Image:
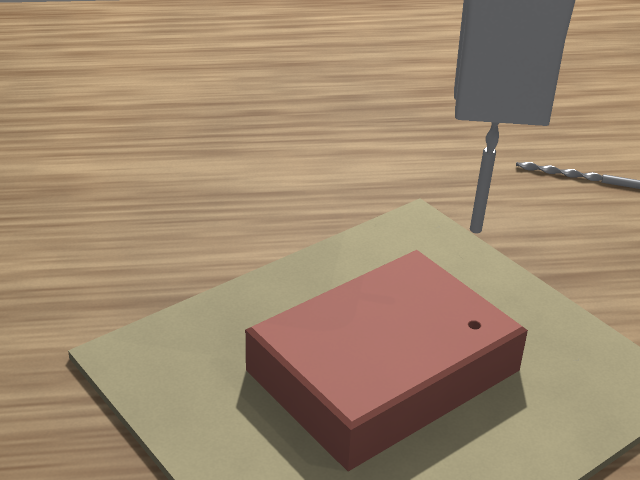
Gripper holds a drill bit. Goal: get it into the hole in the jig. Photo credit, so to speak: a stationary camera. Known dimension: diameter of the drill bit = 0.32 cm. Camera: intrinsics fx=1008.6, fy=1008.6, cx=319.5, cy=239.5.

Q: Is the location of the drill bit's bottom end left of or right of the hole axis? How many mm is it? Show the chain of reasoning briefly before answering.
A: Leading end at [475, 230], hole at [474, 324]
Gap along the axis ≈ 30.8 mm
Pushed straight in, it lands at [462, 319]
Its miss has a component of 13.0 px left
Scale that way ≈ 3.61 px/mm
Offset = 13.0 / 3.61 = 3.6 mm
=> 3.6 mm left
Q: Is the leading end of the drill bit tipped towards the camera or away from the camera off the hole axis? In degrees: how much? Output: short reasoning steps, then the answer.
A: Leading end at [475, 230]
30 mm back along its center line: [492, 138]
If it were straight, that would be at [490, 131]
The difference has a component of 6.5 px towards the camera
At about 2.02 px/mm, that's 6.5 / 2.02 = 3.2 mm
Its tail end leans asin(3.2 / 30) = 6° that way, so its leading end points away from the camera
=> 6° away
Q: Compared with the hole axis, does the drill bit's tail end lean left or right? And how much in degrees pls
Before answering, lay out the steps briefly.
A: Leading end at [475, 230]
30 mm back along its center line: [492, 138]
If it were straight, that would be at [490, 131]
The difference has a component of 2.7 px right
At about 4.13 px/mm, that's 2.7 / 4.13 = 0.7 mm
Its tail end leans asin(0.7 / 30) = 1° that way, so its leading end points left
=> 1° right
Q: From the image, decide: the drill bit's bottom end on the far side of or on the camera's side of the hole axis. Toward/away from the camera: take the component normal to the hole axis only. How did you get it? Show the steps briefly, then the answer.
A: Leading end at [475, 230], hole at [474, 324]
Gap along the axis ≈ 30.8 mm
Pushed straight in, it lands at [462, 319]
Its miss has a component of 3.7 px away from the camera
Scale that way ≈ 2.29 px/mm
Offset = 3.7 / 2.29 = 1.6 mm
=> far side
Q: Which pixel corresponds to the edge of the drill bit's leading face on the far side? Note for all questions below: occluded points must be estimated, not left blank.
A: [476, 226]
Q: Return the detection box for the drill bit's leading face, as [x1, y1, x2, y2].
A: [469, 226, 481, 234]
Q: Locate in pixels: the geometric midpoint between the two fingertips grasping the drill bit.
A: [500, 107]
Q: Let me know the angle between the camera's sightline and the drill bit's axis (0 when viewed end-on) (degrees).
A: 49
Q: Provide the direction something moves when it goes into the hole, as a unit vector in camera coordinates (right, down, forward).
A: [-0.03, 0.81, 0.59]
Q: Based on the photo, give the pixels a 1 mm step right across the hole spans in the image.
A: 3.6
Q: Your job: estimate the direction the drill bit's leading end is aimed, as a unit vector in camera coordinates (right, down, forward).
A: [-0.03, 0.74, 0.67]
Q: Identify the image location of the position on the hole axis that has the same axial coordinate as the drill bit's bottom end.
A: [488, 235]
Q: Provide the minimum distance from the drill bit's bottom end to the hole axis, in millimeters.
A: 4.0
